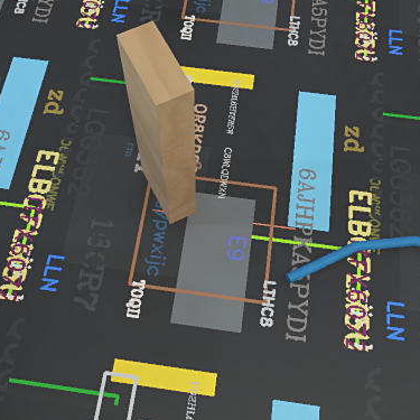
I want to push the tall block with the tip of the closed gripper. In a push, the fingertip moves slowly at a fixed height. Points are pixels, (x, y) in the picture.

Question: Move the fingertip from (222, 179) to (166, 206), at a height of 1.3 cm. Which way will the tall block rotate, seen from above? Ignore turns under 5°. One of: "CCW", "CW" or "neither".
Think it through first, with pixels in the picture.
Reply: In the picture, it goes mostly left.
The center of mass is at (162, 138). Projected to the push's height, it's at (167, 179).
The push's line passes below the center of mass.
Pushing left, below the center of mass, turns it clockwise.
Answer: CW
